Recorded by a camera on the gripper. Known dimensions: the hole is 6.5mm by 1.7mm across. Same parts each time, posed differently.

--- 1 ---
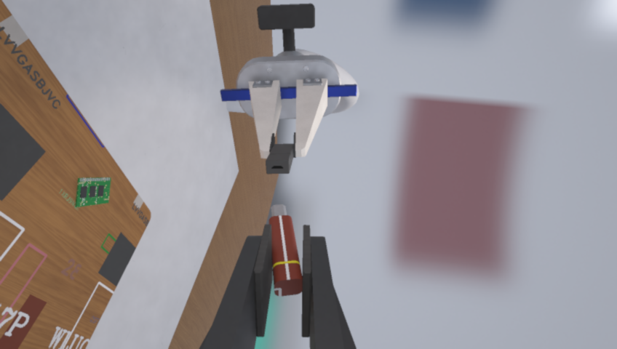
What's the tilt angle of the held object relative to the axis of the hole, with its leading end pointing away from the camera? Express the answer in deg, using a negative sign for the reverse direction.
-8

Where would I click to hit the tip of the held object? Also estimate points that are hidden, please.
(278, 205)

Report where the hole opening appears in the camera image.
(277, 167)

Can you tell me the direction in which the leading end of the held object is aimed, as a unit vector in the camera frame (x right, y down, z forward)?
[-0.16, -0.53, 0.84]

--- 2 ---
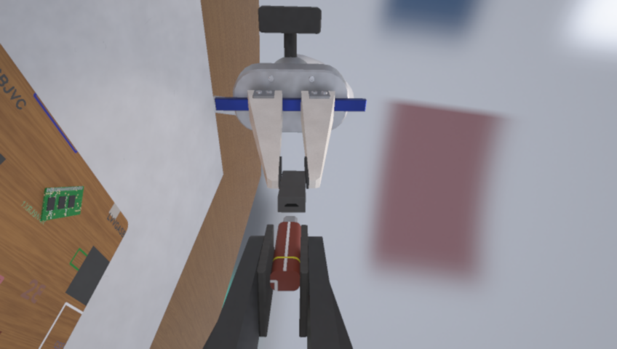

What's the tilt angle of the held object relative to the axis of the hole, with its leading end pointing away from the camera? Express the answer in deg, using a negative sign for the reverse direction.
0

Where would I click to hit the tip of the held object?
(290, 217)

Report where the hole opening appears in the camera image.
(291, 205)

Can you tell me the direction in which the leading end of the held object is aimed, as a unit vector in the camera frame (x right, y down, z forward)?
[-0.01, -0.34, 0.94]

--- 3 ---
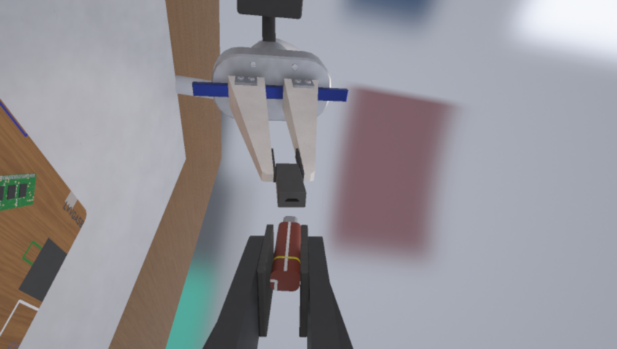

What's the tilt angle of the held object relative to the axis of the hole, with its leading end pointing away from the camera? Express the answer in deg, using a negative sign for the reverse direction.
4

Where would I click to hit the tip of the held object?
(290, 217)

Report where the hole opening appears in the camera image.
(292, 200)

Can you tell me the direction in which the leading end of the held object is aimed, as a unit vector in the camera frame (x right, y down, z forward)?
[-0.01, -0.34, 0.94]

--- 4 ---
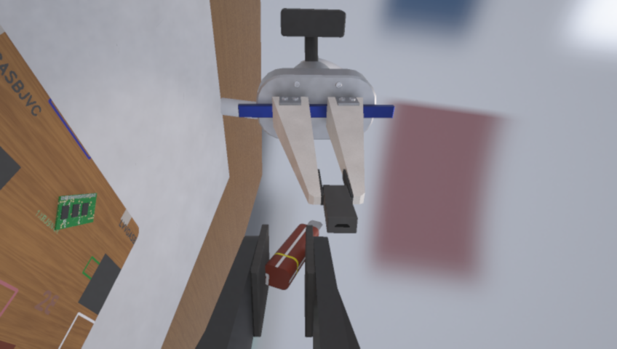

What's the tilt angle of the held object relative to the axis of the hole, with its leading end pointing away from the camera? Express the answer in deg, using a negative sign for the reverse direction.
7

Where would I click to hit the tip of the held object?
(316, 222)

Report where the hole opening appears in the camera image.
(342, 225)

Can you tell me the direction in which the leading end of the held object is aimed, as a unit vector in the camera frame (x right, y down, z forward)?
[0.32, -0.27, 0.91]

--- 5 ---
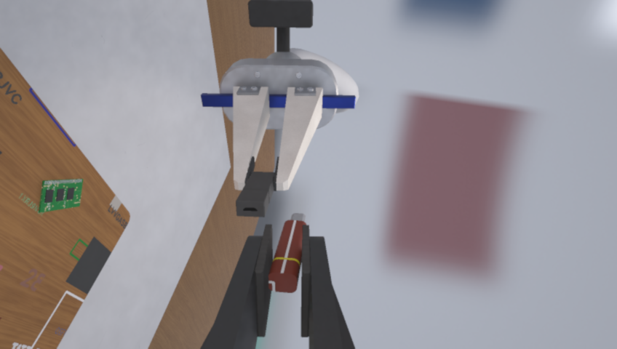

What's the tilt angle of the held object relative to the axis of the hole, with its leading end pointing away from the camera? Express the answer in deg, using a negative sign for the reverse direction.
-2

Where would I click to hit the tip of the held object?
(298, 214)

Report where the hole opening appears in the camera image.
(250, 209)

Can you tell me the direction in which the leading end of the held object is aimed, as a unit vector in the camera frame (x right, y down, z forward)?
[0.09, -0.38, 0.92]
